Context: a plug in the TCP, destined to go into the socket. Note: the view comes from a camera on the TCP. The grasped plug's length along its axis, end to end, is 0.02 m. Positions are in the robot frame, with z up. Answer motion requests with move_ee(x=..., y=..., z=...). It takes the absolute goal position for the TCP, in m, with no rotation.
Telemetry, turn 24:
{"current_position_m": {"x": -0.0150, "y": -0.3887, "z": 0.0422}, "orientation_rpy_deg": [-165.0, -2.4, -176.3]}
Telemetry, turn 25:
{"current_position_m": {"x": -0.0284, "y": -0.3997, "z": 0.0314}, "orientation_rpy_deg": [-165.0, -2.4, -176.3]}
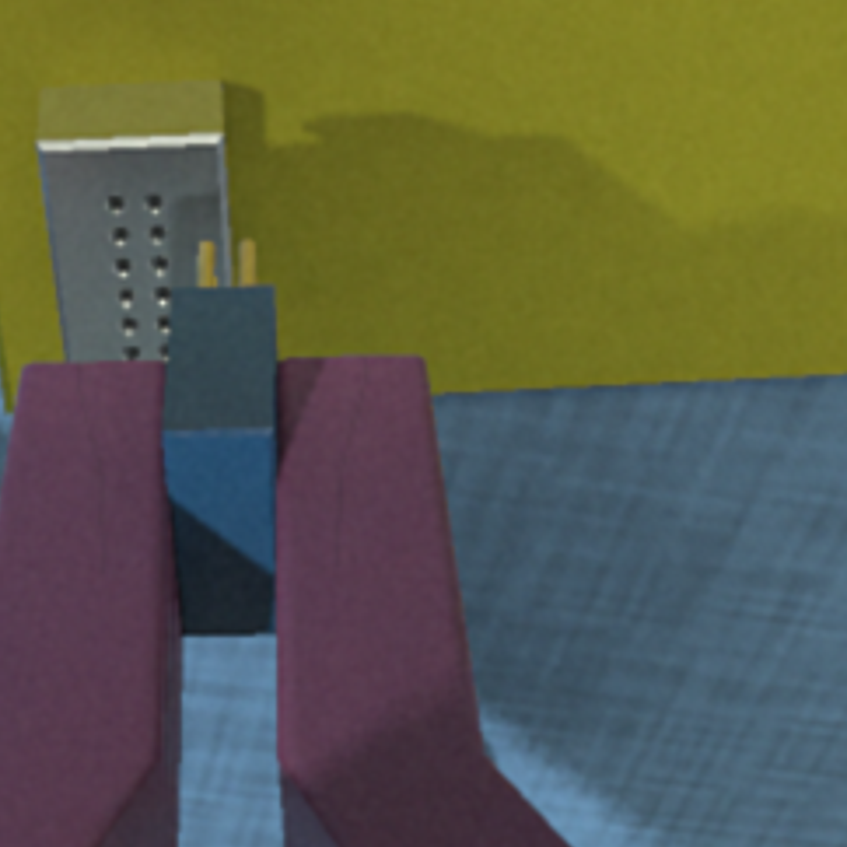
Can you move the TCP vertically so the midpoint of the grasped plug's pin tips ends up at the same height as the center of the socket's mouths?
move_ee(x=-0.0284, y=-0.3997, z=0.0213)
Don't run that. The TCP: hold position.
move_ee(x=-0.0284, y=-0.3997, z=0.0314)
